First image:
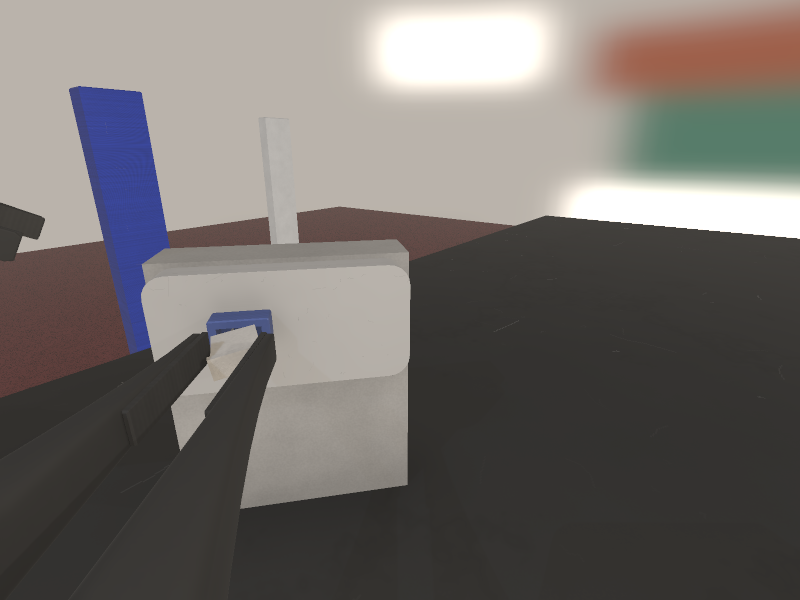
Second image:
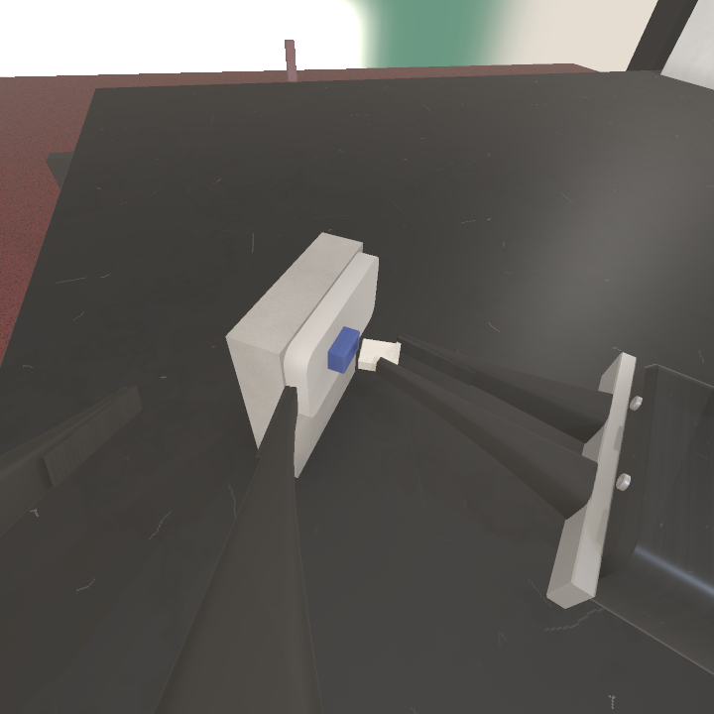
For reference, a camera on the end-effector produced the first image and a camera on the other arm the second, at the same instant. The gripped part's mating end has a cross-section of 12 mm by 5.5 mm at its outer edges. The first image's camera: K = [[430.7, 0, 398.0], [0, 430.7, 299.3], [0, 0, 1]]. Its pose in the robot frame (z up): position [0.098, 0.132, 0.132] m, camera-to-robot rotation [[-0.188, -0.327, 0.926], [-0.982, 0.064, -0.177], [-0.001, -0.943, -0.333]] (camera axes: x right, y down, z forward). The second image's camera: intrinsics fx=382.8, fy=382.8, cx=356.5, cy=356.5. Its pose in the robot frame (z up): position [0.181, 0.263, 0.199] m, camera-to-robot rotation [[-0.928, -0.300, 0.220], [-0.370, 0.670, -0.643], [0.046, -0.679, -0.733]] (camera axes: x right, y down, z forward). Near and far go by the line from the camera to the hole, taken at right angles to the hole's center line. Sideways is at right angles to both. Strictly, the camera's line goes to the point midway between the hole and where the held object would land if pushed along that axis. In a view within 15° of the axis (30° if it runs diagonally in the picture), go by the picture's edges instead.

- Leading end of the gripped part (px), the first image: (235, 338)
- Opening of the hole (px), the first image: (239, 337)
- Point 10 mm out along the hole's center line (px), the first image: (234, 352)
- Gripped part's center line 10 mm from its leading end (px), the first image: (237, 352)
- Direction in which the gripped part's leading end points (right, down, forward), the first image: [-0.38, -0.29, 0.88]
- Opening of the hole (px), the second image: (352, 352)
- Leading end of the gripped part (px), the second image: (360, 353)
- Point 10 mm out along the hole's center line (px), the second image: (373, 359)
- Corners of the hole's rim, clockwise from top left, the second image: (358, 337), (357, 347), (346, 367), (346, 357)
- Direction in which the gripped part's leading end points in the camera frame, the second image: [-0.98, -0.15, 0.10]
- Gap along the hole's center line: 3.9 mm
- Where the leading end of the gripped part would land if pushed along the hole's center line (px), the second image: (351, 350)
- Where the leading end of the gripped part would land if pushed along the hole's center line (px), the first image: (237, 333)

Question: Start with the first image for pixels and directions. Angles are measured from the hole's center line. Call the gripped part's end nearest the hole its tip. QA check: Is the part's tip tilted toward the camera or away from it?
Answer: The tip is tilted 6° away from the camera.

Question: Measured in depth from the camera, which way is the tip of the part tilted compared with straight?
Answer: Away from the camera

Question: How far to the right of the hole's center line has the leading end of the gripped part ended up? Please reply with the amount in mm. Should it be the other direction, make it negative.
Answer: -1.0

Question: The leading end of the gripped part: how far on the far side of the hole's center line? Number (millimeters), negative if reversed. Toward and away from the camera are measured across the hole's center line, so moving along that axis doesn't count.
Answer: -1.2

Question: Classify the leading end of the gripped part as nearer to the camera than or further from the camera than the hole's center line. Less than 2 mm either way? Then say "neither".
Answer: neither

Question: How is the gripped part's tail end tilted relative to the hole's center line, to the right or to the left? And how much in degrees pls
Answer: 10° right

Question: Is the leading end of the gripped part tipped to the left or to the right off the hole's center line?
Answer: Left

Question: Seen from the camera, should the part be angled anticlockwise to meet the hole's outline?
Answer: No

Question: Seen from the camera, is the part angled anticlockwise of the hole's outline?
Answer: Yes

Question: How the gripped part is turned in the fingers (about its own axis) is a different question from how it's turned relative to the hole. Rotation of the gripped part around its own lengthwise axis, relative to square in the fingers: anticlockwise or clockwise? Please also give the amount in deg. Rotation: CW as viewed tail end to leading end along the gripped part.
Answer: 9° anticlockwise

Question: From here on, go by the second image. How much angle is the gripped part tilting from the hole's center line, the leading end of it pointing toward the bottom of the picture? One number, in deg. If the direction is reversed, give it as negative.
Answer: +9

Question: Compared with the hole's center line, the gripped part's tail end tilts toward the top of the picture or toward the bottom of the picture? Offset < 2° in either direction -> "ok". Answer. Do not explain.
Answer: Up
